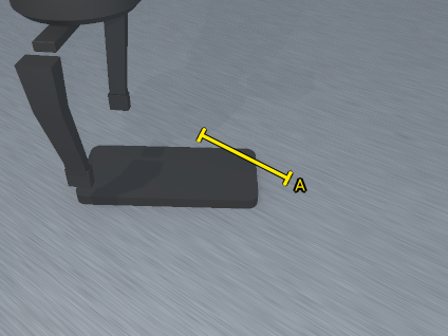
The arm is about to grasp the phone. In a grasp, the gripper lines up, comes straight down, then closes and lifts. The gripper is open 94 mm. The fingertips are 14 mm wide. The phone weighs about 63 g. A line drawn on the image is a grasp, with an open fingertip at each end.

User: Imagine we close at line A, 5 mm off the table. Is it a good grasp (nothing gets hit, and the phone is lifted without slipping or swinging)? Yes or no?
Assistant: No
